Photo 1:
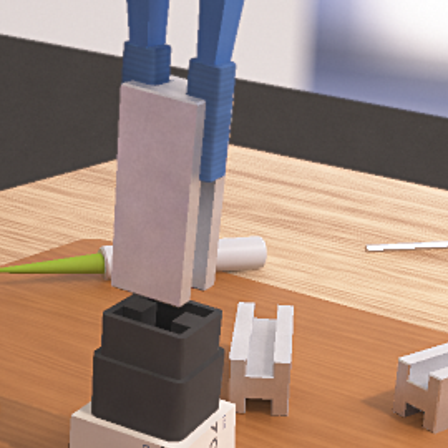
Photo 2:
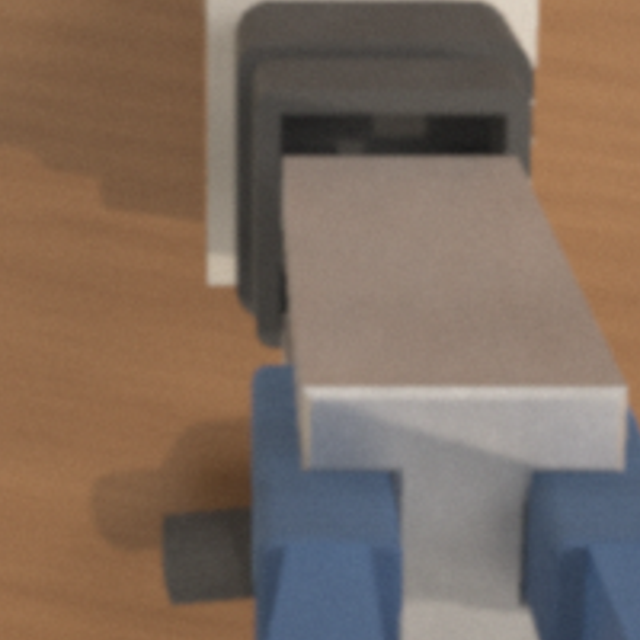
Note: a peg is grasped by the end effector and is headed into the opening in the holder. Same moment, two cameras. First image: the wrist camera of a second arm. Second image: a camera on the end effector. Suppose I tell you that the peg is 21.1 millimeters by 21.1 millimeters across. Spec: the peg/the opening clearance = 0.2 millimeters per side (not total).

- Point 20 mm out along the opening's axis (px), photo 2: (409, 293)
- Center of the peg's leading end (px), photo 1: (163, 286)

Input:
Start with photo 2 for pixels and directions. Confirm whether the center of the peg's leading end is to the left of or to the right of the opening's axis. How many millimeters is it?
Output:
Left, 0.4 mm

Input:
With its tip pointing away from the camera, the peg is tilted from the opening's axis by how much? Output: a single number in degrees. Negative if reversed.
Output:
0.0
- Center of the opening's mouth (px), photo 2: (391, 221)
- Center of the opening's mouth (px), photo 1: (164, 311)
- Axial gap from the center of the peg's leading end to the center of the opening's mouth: 8.2 mm
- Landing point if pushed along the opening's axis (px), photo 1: (161, 313)
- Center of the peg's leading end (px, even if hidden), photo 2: (397, 265)
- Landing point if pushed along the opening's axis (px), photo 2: (390, 237)
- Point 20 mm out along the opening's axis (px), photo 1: (169, 245)
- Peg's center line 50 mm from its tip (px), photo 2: (454, 508)
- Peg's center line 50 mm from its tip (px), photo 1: (177, 105)

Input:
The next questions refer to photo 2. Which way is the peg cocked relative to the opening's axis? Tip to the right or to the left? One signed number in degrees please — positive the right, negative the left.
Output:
0.0

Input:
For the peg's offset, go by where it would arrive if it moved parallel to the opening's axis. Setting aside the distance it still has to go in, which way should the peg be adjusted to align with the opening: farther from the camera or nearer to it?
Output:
Nearer

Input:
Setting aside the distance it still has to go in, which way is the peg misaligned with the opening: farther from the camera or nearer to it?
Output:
Farther

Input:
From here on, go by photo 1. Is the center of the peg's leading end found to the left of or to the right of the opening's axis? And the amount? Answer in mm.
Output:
Left, 0.7 mm
